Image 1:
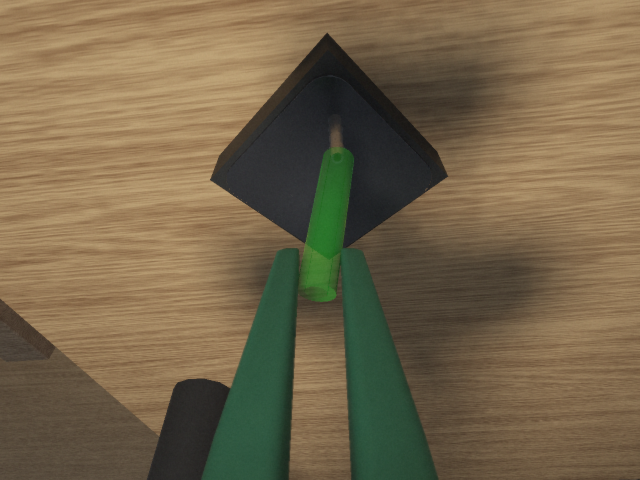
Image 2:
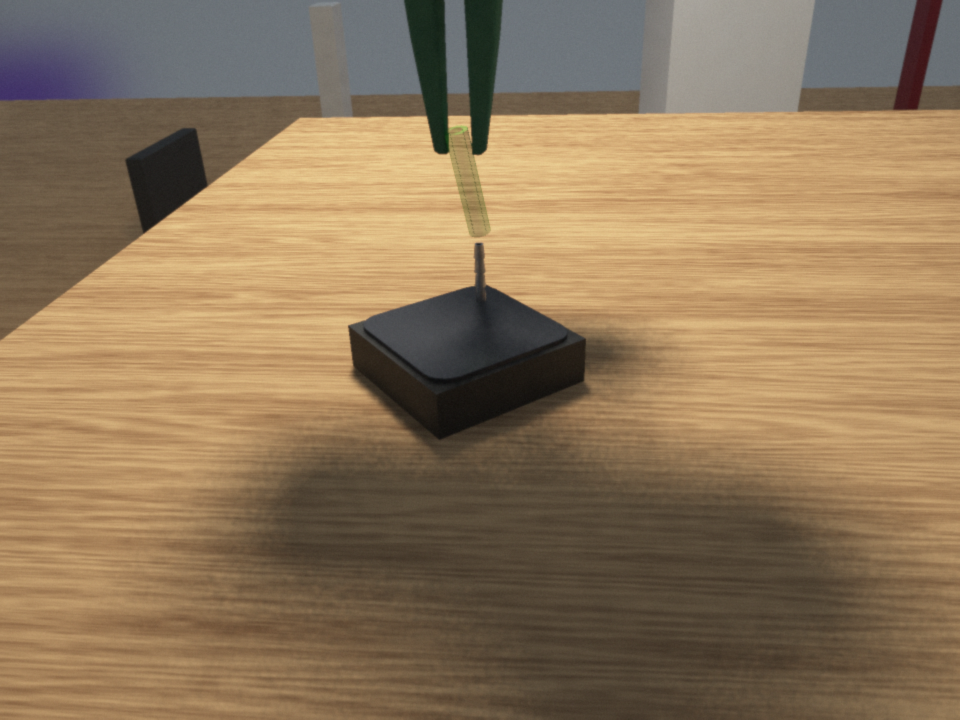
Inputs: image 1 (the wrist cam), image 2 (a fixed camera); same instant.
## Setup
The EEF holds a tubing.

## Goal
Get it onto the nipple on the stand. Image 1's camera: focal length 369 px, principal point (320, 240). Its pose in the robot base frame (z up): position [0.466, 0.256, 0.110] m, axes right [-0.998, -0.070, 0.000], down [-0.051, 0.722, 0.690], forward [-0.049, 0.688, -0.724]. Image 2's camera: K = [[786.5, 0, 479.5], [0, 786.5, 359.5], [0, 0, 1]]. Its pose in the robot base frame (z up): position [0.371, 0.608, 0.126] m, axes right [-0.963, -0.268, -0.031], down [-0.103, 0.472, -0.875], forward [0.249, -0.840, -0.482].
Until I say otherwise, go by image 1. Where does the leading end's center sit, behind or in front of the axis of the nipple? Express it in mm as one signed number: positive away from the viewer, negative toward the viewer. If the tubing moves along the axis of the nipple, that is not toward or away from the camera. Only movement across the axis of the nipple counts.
-2

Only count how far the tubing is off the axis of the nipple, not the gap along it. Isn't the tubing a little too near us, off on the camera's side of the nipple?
Yes

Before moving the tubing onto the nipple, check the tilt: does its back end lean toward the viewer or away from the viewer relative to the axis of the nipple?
away

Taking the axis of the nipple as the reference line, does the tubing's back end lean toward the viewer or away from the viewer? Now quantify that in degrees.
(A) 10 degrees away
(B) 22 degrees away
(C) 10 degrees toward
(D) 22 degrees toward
A

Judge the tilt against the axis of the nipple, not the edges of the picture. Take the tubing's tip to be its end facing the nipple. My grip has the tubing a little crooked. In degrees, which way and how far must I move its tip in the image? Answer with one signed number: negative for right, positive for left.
9°

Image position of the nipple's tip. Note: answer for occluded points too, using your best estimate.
(337, 158)

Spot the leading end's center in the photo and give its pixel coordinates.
(338, 158)

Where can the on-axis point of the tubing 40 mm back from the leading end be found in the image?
(318, 276)

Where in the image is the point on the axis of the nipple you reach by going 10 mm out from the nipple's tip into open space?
(338, 176)

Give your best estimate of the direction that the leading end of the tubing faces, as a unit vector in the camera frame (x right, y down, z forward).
[0.14, -0.81, 0.58]

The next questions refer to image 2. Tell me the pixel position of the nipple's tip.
(478, 243)

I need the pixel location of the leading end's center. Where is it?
(480, 232)

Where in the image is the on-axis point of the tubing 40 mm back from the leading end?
(458, 140)

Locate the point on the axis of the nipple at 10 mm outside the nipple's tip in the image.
(478, 220)

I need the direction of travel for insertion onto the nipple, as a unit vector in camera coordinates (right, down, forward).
[0.03, 0.88, 0.48]

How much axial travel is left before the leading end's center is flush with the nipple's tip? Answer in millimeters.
4 mm

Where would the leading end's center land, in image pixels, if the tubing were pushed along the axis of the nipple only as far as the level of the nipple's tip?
(480, 241)

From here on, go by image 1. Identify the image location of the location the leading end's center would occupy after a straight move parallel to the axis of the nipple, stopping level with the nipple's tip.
(338, 151)
